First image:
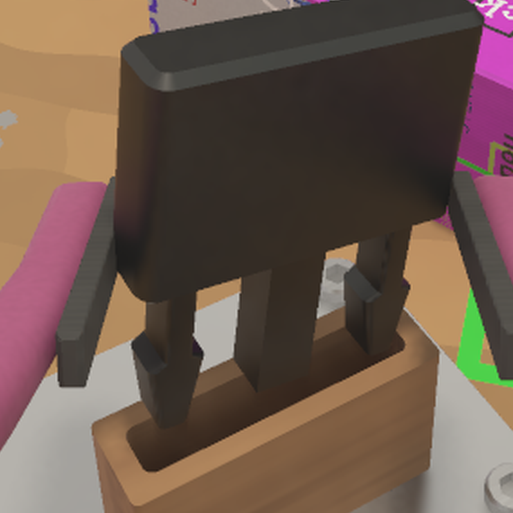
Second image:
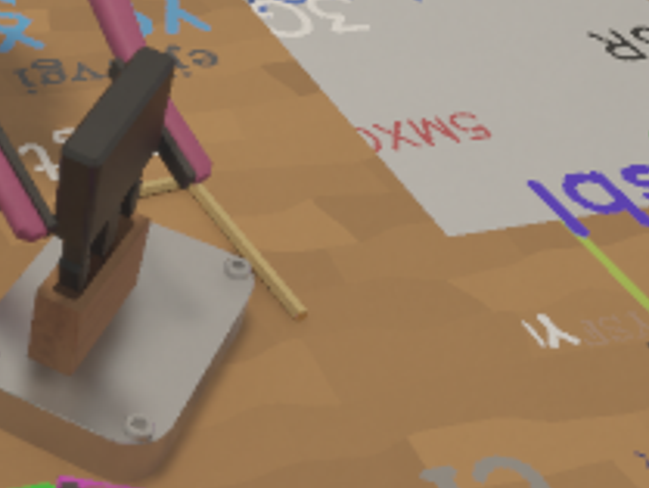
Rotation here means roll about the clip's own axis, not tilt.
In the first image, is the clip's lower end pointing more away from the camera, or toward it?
Away
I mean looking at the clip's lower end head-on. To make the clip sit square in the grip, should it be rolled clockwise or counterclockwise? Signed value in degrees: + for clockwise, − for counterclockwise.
-29.4
